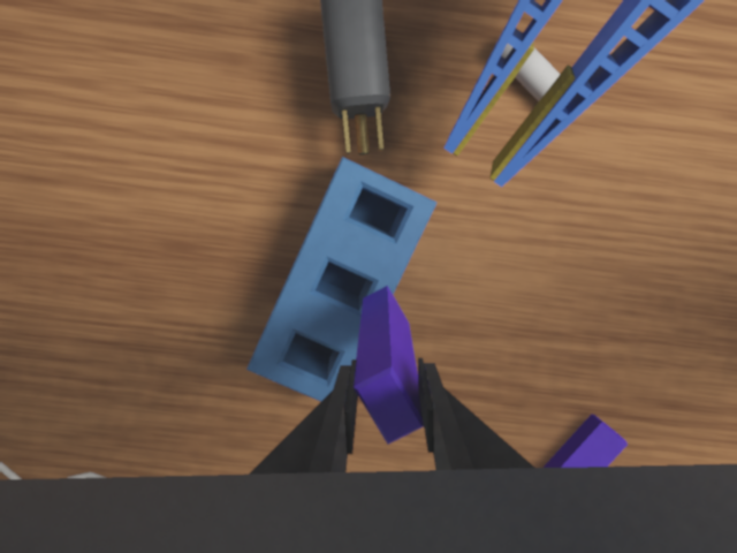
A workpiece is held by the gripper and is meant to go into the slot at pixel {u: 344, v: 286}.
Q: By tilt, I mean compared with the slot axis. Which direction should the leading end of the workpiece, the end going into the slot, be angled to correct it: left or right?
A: left
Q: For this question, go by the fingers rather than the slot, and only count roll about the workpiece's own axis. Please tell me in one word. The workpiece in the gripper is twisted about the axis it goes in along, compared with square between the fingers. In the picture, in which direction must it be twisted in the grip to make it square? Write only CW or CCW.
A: CW
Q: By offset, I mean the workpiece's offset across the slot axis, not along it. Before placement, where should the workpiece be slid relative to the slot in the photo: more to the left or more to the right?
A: It should be slid more to the left.
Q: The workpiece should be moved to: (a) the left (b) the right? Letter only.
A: a
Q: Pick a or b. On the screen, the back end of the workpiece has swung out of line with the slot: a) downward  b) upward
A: a
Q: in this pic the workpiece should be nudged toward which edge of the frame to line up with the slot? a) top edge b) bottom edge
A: a
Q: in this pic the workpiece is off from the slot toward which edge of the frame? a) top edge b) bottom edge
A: b
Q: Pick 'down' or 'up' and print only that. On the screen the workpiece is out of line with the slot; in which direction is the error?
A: down
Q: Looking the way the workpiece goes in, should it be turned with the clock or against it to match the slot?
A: Against it
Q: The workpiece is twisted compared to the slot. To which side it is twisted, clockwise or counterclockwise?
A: Clockwise
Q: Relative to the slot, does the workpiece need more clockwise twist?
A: No.
